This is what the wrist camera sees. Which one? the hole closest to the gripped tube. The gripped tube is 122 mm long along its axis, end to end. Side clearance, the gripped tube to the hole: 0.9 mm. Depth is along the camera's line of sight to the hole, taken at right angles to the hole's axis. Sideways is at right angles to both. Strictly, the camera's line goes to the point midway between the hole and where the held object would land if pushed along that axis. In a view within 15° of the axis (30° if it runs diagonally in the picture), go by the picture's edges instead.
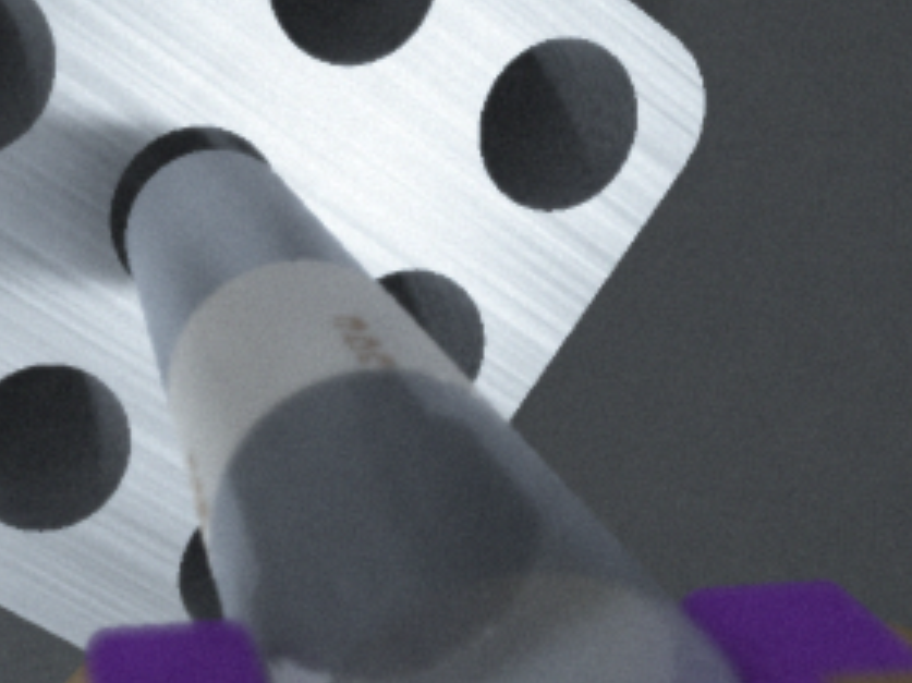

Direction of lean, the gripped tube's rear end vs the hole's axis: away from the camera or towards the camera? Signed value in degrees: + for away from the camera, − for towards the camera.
-10.0

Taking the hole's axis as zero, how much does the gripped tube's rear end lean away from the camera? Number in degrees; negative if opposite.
-10.0

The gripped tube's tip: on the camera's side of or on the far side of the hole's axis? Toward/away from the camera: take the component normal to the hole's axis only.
camera's side

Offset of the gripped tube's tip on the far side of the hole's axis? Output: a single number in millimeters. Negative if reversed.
-1.7

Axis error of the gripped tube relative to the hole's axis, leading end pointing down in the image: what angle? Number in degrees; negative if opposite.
-6.2

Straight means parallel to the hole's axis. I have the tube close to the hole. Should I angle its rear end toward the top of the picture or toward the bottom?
Top

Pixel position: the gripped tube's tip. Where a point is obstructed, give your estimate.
(213, 236)

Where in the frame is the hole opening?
(196, 216)

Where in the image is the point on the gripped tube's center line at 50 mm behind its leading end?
(276, 350)

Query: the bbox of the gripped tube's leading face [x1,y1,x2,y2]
[134, 157, 292, 312]

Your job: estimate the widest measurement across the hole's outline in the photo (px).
181 px

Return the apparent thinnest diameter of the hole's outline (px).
168 px

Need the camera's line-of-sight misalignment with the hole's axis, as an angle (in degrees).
20.1 degrees

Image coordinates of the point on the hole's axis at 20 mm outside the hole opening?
(251, 247)

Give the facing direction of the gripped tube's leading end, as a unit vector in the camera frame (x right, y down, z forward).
[-0.01, -0.28, 0.96]

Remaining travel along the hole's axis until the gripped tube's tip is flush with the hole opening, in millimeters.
12.5 mm

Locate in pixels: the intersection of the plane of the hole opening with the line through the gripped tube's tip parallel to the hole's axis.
(181, 217)
